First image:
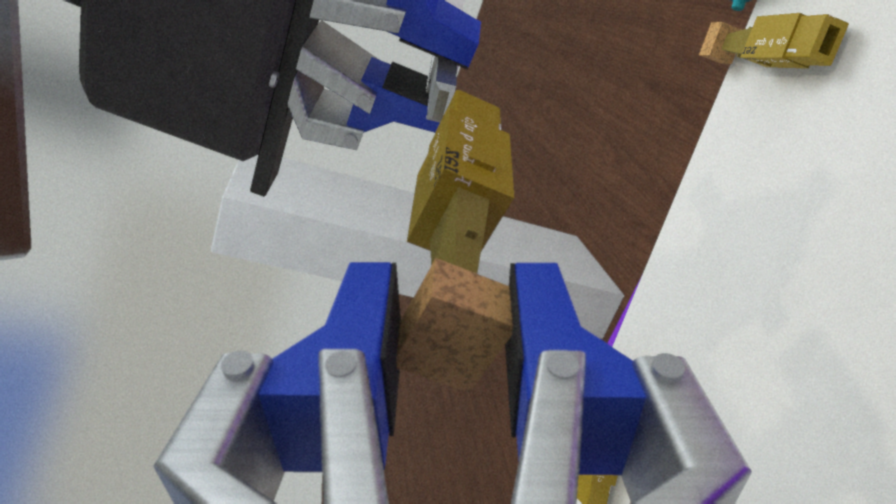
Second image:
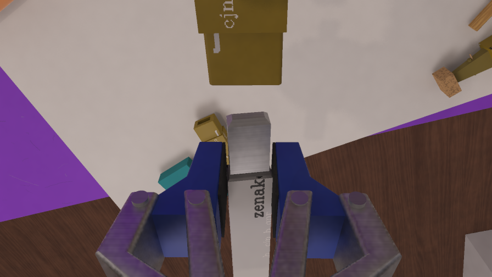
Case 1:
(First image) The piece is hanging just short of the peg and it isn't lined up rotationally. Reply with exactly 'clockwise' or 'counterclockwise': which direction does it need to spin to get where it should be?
counterclockwise

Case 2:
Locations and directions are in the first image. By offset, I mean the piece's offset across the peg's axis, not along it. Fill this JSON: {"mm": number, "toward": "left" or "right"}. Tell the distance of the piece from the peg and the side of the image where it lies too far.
{"mm": 6.9, "toward": "right"}

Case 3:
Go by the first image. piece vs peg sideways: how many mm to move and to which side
6.9 mm, left

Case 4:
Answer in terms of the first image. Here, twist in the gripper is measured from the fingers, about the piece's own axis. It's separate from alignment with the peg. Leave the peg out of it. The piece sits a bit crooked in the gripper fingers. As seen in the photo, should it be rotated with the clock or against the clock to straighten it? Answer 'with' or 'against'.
against

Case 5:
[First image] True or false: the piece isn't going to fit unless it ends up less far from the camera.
True

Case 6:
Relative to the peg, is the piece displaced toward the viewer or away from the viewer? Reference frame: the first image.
Away from the viewer

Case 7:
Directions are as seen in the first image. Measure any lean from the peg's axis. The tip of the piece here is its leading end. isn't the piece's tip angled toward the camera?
no

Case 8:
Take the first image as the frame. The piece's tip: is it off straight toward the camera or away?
Away, by 2°.
